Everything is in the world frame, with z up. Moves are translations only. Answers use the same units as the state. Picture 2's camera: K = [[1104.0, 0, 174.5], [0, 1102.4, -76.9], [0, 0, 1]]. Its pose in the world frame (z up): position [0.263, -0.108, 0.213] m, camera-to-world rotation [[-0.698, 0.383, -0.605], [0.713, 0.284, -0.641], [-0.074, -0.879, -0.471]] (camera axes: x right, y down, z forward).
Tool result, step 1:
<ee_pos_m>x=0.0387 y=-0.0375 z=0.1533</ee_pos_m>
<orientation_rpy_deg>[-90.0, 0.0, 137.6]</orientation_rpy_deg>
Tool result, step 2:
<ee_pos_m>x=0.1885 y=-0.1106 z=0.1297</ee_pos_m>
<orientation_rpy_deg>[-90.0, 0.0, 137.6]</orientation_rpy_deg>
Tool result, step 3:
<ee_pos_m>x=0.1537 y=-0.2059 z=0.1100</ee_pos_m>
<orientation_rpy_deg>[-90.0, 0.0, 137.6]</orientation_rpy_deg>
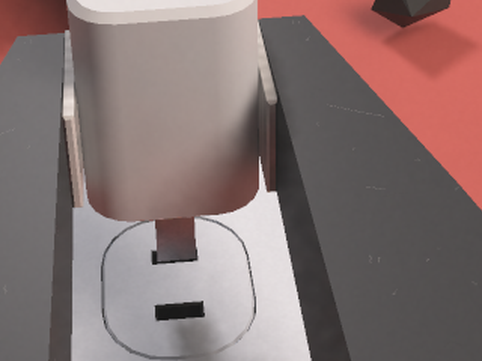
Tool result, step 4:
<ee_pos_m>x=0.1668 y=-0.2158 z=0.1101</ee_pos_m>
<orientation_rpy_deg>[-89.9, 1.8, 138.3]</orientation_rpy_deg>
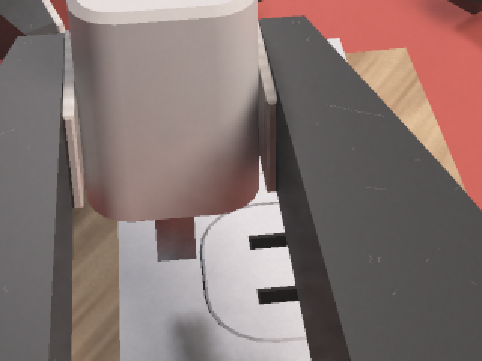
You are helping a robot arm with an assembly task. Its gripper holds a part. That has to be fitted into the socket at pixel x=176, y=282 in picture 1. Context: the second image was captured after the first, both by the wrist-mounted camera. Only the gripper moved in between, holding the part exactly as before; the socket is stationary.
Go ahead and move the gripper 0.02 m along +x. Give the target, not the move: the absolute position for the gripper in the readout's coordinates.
x=0.1868 y=-0.2158 z=0.1101

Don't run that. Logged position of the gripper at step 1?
x=0.0387 y=-0.0375 z=0.1533
